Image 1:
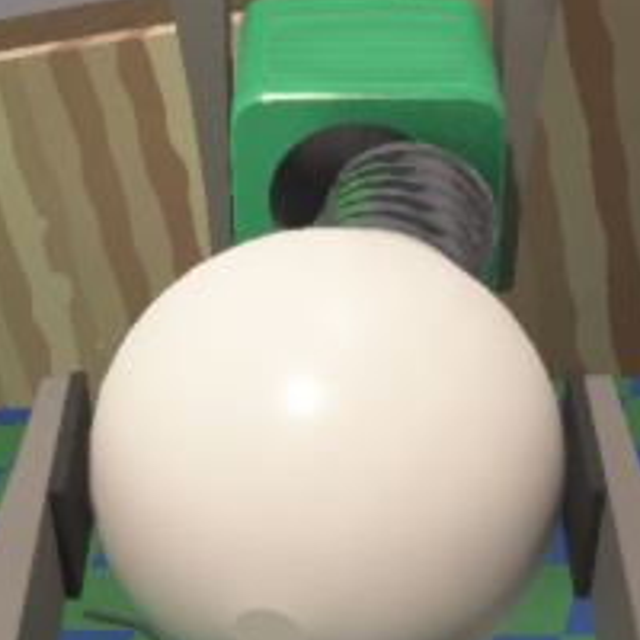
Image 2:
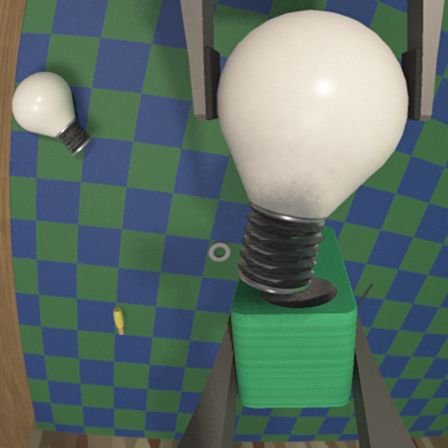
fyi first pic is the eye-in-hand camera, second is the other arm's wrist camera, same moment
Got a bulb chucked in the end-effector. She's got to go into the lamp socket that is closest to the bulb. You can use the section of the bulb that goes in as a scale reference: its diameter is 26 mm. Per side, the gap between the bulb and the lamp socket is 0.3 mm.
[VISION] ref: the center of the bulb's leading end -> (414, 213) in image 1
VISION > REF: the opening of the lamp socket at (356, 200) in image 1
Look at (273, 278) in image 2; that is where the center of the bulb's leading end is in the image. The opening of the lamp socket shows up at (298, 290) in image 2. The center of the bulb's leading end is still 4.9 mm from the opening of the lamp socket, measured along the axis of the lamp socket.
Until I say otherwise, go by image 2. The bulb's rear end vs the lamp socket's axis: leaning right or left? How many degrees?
12.7 degrees right
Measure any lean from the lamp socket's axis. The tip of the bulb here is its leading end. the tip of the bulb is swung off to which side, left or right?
left
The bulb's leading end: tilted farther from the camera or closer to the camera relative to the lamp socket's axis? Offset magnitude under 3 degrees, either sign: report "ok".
ok
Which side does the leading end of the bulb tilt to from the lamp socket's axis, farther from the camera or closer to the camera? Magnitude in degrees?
0.4 degrees farther
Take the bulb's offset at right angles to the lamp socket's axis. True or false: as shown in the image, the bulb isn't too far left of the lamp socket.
False
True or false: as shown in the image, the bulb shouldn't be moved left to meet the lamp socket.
True
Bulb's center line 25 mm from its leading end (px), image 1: (382, 307)
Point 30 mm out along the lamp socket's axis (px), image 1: (360, 314)
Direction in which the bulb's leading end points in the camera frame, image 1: [0.22, -0.62, 0.76]
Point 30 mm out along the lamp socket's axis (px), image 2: (297, 204)
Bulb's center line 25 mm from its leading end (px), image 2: (288, 207)
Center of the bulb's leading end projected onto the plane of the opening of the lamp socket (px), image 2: (274, 291)
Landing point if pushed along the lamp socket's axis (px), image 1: (412, 196)
